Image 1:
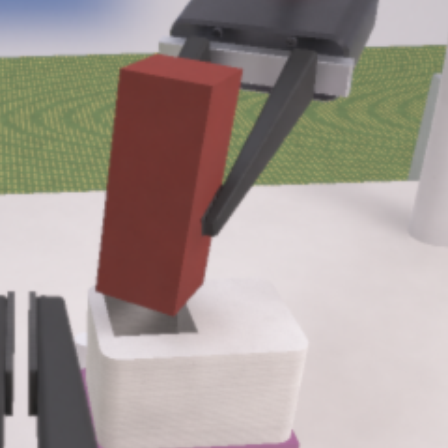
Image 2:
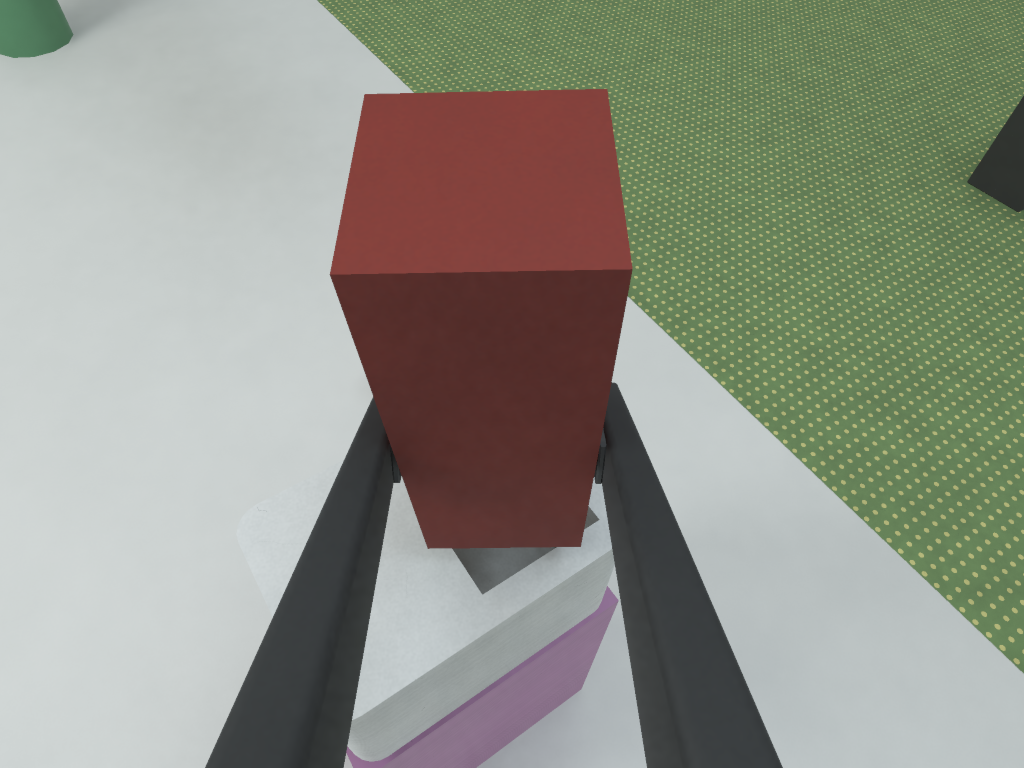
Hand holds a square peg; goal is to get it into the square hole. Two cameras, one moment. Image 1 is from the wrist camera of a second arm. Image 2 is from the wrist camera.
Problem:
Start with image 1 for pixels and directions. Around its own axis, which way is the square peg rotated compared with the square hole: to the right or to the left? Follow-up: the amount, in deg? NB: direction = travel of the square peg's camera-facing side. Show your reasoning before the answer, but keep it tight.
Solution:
Across its tip, its midline runs from [112, 276] to [189, 299]
Matched to the square hole, that would run from [109, 286] to [190, 288]
So it's rolled about 34° to the left
So: left, 34°
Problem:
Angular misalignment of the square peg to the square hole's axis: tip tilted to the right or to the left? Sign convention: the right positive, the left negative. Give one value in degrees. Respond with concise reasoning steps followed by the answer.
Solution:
Tip at [150, 287]
50 mm back along its center line: [167, 171]
If it were straight, that would be at [158, 173]
The difference has a component of 9.4 px to the right
At about 2.67 px/mm, that's 9.4 / 2.67 = 3.5 mm
Its upper end leans asin(3.5 / 50) = 4° that way, so its tip points to the left
So: -4
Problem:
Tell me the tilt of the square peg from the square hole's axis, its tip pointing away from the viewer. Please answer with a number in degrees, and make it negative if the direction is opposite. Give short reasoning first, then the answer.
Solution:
If it were straight, the square peg would be seen about 60° from end-on
It's seen about 63° from end-on
Its upper end leans 63 - 60 = 3° away from the viewer, so its tip points toward the viewer
So: -3
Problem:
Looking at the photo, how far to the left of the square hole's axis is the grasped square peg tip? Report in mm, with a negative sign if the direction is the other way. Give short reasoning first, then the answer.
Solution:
Tip at [150, 287], square hole at [148, 312]
Gap along the axis ≈ 11.8 mm
Pushed straight in, it lands at [148, 311]
Its miss has a component of 0.0 px to the right
Scale that way ≈ 2.42 px/mm
Offset = 0.0 / 2.42 = 0.0 mm
So: 0.0
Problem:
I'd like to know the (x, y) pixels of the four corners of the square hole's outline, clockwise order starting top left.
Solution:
[102, 292], [180, 289], [198, 332], [113, 336]
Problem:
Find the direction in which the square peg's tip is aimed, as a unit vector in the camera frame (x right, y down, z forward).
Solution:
[-0.06, 0.87, 0.48]
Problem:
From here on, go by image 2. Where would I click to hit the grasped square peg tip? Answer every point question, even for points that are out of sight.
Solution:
[504, 478]
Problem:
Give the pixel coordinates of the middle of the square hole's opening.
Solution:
[503, 501]
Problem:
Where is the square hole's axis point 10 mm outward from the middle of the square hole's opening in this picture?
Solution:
[504, 481]
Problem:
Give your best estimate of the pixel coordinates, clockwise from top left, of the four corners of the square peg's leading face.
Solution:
[436, 416], [572, 414], [580, 546], [427, 548]
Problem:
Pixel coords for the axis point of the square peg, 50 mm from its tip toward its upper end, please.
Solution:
[495, 352]
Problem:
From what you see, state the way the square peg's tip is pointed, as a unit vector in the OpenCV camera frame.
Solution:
[0.02, 0.55, 0.83]
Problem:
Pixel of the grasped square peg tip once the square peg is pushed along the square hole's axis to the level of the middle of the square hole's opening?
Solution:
[503, 501]
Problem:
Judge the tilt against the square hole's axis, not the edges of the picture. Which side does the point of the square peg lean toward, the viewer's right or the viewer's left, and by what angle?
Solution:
The viewer's right, 3°
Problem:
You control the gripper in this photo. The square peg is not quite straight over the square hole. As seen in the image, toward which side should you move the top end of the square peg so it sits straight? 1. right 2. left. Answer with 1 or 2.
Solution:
1
